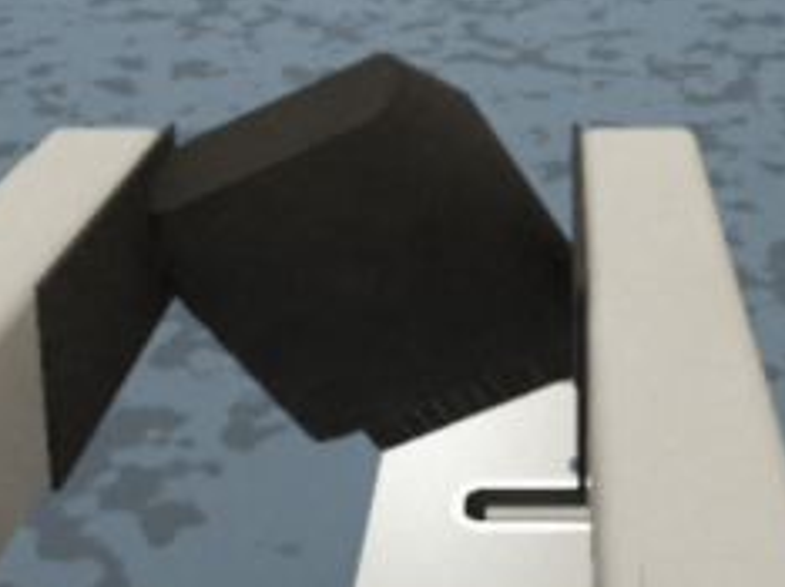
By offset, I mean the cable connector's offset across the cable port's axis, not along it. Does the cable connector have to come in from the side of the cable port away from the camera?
No

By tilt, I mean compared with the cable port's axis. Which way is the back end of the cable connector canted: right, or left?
It's canted left.

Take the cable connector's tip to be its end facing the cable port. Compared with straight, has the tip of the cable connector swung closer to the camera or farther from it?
farther

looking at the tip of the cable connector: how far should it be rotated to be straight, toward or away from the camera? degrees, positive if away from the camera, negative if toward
-20°

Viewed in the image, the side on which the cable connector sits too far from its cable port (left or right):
Left

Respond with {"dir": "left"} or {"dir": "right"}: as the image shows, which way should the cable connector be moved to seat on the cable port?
{"dir": "right"}
